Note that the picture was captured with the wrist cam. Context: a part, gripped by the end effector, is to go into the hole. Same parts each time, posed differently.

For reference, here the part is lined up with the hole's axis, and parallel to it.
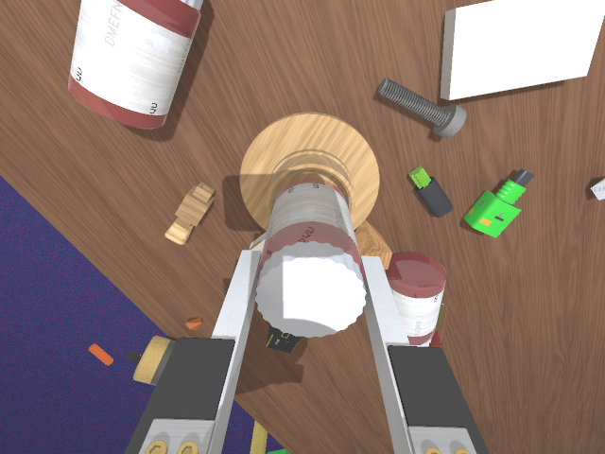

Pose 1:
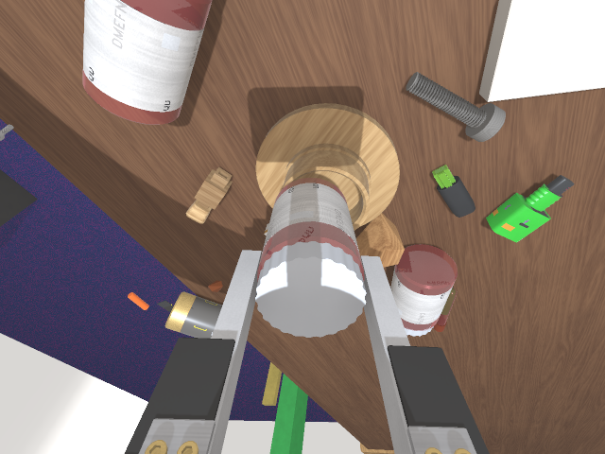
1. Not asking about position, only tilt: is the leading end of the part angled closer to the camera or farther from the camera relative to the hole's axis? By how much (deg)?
farther, 12°
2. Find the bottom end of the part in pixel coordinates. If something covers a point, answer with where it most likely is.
(310, 211)
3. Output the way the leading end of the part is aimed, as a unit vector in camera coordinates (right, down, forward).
[0.00, -0.52, 0.86]

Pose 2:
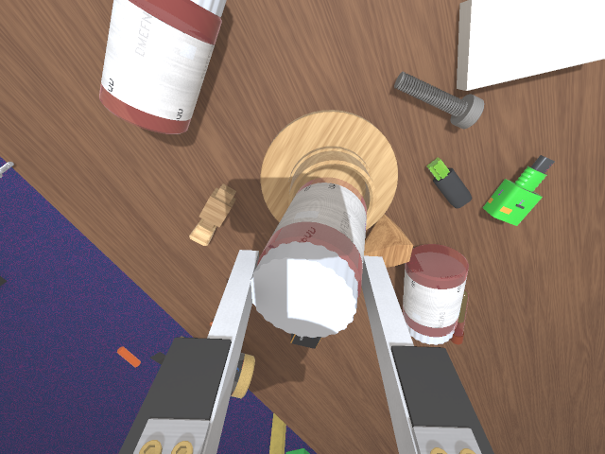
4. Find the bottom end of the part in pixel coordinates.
(329, 211)
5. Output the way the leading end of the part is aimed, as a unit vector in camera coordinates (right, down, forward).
[0.20, -0.52, 0.83]

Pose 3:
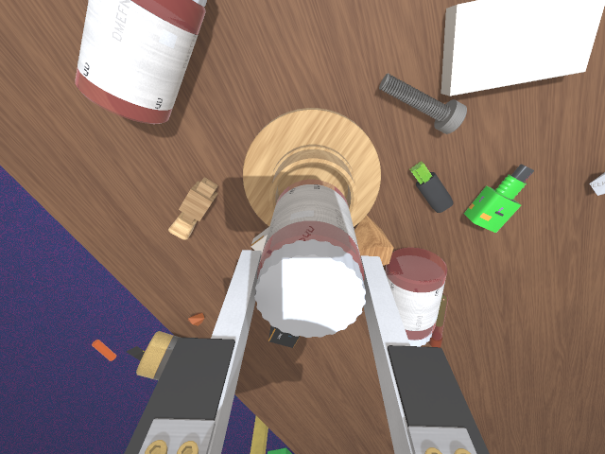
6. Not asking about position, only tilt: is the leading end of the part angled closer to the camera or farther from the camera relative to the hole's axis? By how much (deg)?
farther, 1°
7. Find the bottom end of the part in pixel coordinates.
(311, 213)
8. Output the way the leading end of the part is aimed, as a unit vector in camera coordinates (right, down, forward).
[0.01, -0.50, 0.87]

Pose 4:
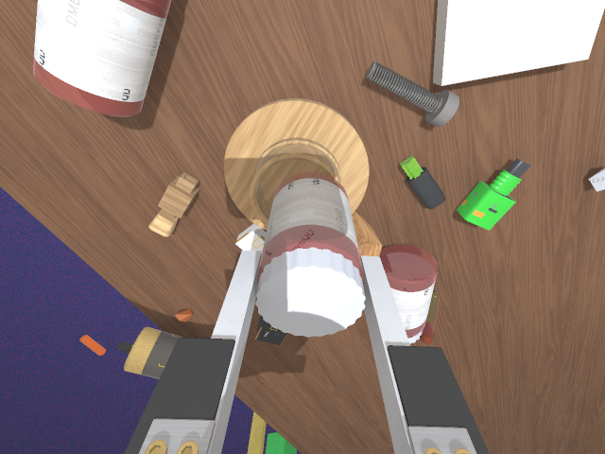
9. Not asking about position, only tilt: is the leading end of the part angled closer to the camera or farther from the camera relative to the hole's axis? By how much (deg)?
closer, 3°
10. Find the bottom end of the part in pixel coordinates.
(311, 204)
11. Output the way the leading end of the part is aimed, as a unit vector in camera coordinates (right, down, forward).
[0.00, -0.59, 0.80]

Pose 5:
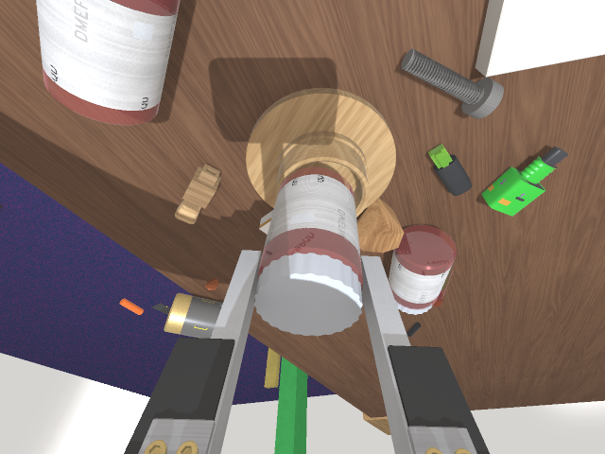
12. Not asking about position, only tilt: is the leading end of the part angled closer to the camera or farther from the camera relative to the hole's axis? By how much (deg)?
farther, 6°
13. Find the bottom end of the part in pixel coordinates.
(316, 199)
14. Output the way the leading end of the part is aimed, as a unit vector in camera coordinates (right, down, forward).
[0.06, -0.65, 0.75]

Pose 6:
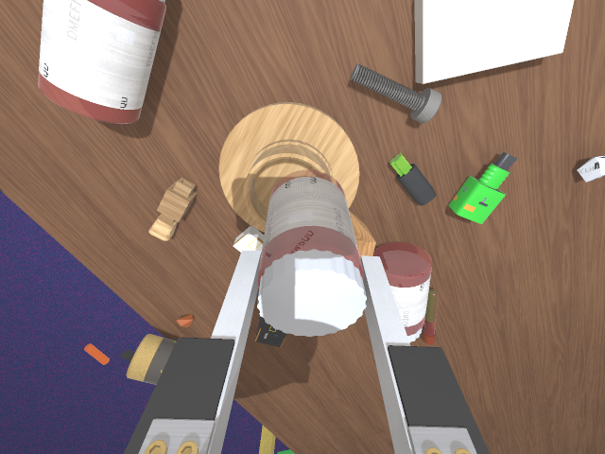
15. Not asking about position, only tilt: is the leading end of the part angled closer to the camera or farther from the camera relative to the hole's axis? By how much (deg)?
closer, 7°
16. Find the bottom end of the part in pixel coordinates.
(307, 202)
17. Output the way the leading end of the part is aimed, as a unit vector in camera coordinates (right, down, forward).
[-0.03, -0.62, 0.79]

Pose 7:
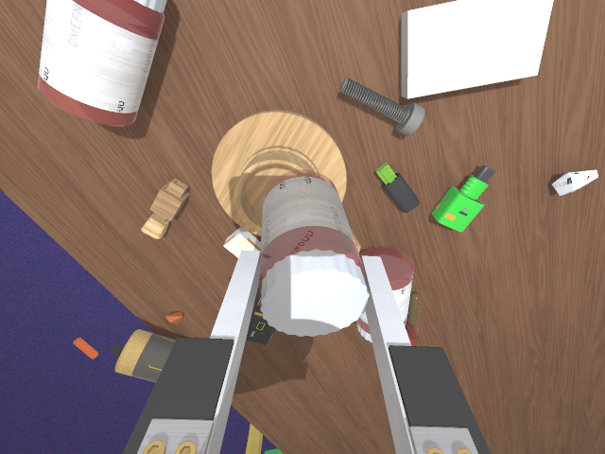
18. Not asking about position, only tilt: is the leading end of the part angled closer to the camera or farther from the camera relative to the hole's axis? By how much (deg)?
closer, 6°
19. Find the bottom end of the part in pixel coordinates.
(301, 202)
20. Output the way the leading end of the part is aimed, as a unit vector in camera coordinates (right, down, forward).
[-0.10, -0.62, 0.78]
